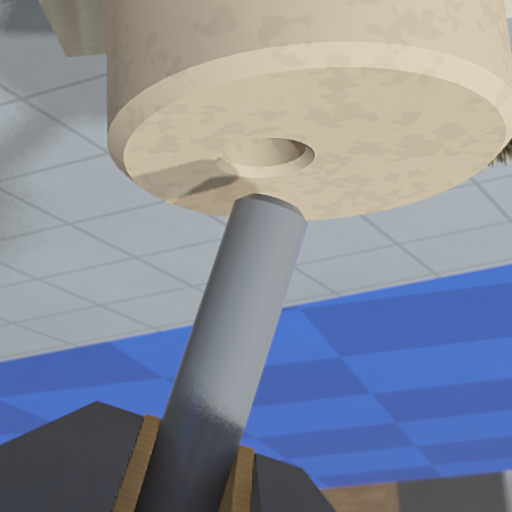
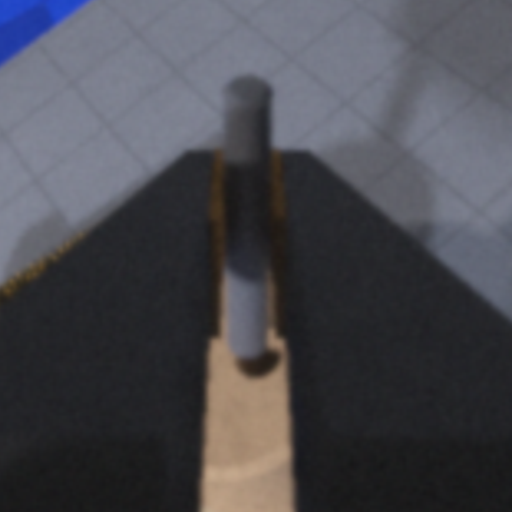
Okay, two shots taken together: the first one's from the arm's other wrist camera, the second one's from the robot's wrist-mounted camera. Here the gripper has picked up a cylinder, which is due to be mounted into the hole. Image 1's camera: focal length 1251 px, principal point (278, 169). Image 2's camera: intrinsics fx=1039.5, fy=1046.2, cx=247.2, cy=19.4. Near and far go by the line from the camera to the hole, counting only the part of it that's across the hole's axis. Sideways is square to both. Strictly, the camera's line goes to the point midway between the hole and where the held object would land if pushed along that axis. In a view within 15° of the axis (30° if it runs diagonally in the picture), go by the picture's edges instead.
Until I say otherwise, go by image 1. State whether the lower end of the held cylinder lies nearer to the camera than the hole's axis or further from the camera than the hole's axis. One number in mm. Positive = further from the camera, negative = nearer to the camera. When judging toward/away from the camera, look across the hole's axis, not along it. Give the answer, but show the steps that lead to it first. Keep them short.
Image 1: tip at (273, 205), hole at (264, 158)
Image 2: tip at (247, 343), hole at (259, 353)
Let g be the gap along the axis, d the offset away from image 1's camera, and s the offset to the right in image 1
s ≈ 0.5 mm
In image 1 it looks 4.0 mm out along the axis: 0.92 g + 0.39 d = 4.0
In image 2 it looks 2.3 mm out along the axis: 0.56 g + 0.78 d + 0.29 s = 2.3
Solving: g = 4.6 mm, d = -0.5 mm
So: -0.5
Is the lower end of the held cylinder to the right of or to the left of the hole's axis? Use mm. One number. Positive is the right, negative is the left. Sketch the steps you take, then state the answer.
Tip at (273, 205), hole at (264, 158)
Gap along the axis ≈ 4.6 mm
Pushed straight in, it lands at (270, 155)
Its miss has a component of 6.0 px to the right
Scale that way ≈ 11.45 px/mm
Offset = 6.0 / 11.45 = 0.5 mm
So: 0.5
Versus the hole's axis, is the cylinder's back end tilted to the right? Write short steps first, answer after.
Tip at (273, 205)
20 mm back along its center line: (200, 431)
If it were straight, that would be at (288, 439)
The difference has a component of 88.4 px to the left
At about 12.45 px/mm, that's 88.4 / 12.45 = 7.1 mm
Its back end leans asin(7.1 / 20) = 21° that way, so its tip points to the right
So: No
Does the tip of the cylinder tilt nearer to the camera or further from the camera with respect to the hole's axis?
Nearer
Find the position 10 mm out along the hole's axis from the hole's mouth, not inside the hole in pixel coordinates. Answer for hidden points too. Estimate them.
(271, 267)
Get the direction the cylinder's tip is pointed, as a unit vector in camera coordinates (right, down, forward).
[0.30, -0.91, 0.29]
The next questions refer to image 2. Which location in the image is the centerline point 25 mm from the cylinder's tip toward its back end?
(247, 233)
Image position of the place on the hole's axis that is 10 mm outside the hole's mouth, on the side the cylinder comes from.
(238, 322)
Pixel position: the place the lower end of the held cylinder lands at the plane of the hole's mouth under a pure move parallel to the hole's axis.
(257, 357)
